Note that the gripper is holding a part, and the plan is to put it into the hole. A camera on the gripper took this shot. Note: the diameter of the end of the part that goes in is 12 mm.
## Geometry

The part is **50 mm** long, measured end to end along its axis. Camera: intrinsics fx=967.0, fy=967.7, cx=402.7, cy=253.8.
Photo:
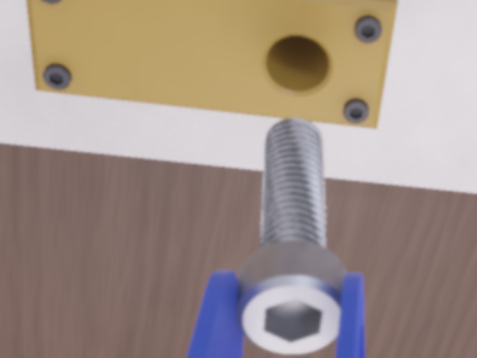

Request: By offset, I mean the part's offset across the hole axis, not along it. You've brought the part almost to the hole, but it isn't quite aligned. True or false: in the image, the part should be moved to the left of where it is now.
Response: True
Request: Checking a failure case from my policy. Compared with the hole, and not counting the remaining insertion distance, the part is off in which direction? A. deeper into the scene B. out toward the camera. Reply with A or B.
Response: A
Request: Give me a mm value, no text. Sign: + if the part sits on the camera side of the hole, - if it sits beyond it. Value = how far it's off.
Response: -6.7
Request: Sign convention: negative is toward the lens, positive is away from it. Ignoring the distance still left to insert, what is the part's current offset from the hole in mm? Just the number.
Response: 6.7
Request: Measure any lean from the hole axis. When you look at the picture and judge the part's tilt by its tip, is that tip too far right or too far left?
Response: The tip is too far left.
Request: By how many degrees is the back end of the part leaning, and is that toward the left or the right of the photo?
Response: 3°, toward the right.
